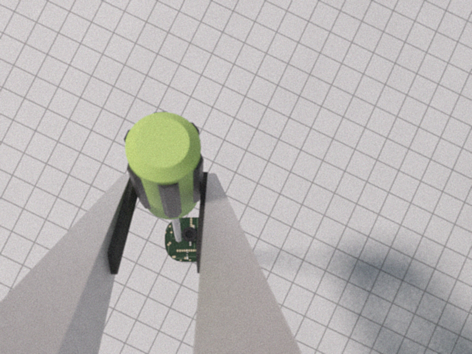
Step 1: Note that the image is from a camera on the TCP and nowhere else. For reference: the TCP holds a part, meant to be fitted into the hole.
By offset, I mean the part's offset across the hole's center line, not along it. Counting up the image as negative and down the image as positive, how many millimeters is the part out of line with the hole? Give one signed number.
+1.1 mm
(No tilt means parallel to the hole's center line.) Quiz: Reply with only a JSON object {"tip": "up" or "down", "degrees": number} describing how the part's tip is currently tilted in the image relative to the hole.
{"tip": "down", "degrees": 14.1}
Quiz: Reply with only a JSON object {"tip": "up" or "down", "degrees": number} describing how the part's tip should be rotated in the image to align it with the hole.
{"tip": "up", "degrees": 14.1}
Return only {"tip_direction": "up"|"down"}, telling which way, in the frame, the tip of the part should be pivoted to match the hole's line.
{"tip_direction": "up"}
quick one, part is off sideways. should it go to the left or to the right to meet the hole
to the right
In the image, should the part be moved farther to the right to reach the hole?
Yes
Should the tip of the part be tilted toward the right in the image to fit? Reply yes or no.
yes
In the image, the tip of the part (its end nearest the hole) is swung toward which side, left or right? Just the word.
left
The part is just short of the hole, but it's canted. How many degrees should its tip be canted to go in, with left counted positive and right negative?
-2.5°
